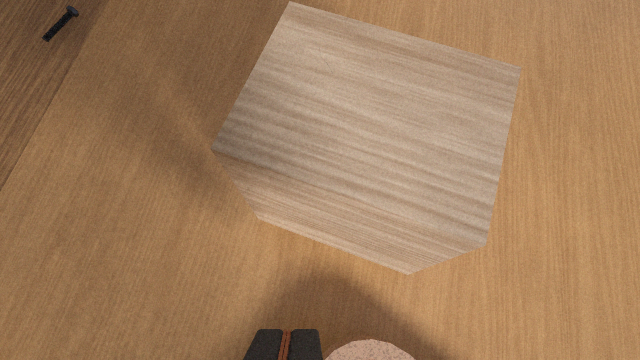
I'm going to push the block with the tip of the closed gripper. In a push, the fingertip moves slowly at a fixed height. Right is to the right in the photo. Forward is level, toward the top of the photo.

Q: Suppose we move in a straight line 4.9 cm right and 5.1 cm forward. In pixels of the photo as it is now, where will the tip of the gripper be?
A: (426, 192)

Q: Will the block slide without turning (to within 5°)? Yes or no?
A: No

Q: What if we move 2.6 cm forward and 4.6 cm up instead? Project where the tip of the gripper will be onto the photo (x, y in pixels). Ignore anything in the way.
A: (273, 236)

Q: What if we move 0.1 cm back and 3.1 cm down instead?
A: (295, 341)

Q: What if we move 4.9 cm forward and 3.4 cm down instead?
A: (297, 219)

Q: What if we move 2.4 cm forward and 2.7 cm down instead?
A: (295, 275)

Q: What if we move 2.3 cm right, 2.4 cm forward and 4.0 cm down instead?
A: (348, 277)

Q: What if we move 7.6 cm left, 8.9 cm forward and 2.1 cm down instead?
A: (133, 129)

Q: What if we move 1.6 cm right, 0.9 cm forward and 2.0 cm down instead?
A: (335, 315)
